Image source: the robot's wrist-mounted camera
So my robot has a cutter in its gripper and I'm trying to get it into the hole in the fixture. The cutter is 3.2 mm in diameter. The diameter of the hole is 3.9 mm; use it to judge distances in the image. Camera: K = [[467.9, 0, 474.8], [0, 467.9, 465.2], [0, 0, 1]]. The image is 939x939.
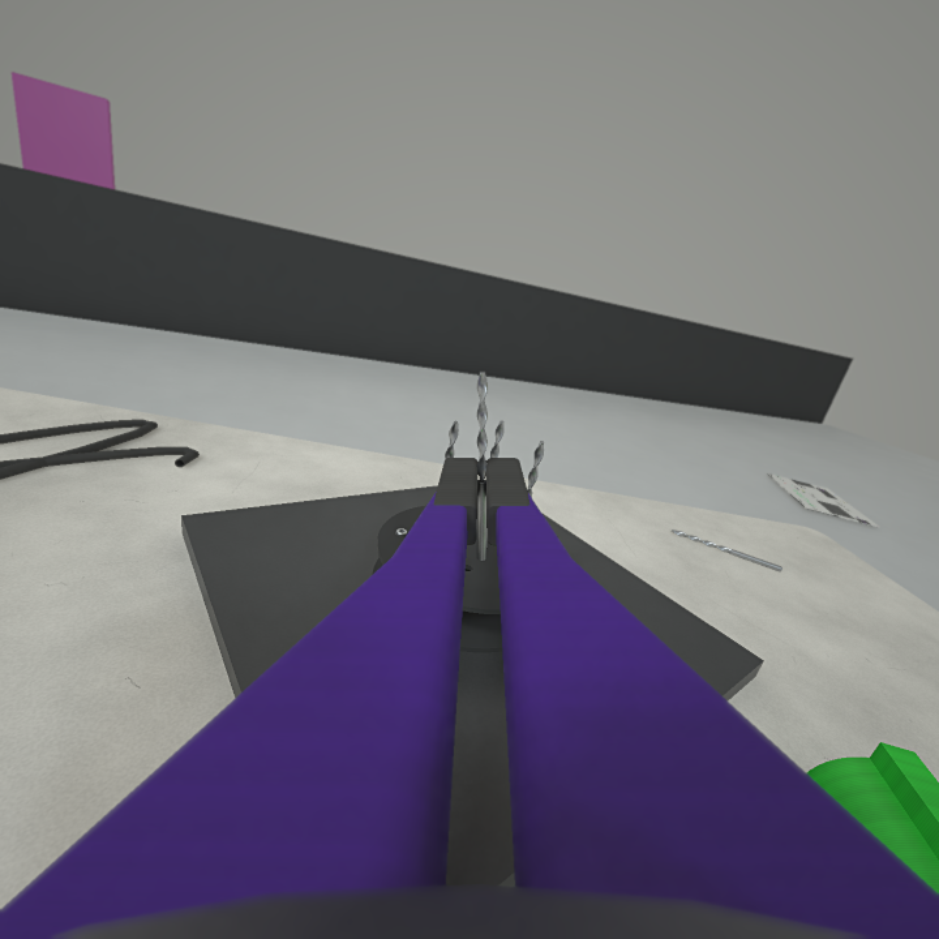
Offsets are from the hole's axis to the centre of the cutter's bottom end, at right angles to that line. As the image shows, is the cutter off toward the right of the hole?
Yes

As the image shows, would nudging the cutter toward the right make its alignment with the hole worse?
Yes

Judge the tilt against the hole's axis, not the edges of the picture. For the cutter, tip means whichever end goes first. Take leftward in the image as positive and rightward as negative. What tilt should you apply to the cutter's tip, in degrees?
11.7°

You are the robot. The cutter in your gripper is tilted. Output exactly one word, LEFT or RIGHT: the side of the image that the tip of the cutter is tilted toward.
RIGHT

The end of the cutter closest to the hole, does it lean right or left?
It leans right.

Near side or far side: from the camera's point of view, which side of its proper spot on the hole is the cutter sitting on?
Near side

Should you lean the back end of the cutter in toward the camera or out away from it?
toward

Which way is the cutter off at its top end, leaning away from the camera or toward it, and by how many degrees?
Away from the camera, 2.1°

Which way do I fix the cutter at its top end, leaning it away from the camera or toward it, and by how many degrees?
Toward the camera, 2.1°
